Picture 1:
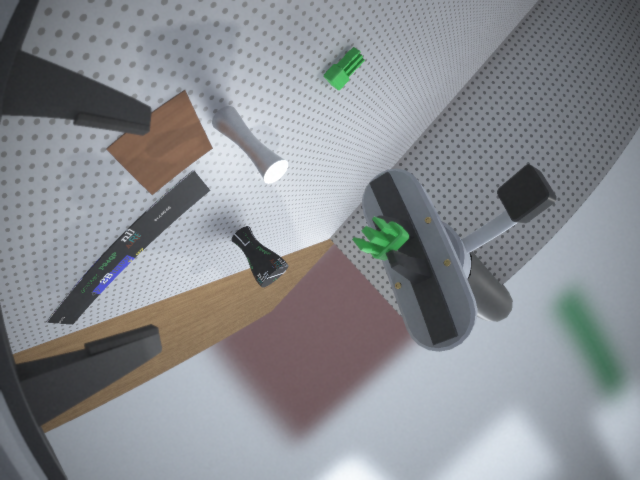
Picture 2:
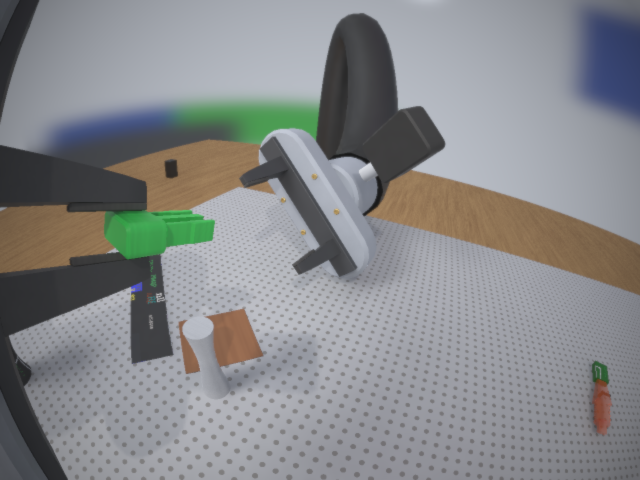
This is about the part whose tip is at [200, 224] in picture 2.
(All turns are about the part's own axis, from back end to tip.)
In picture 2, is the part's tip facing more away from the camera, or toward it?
away

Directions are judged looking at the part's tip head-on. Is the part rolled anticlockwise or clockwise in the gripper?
anticlockwise

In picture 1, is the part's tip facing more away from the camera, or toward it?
toward
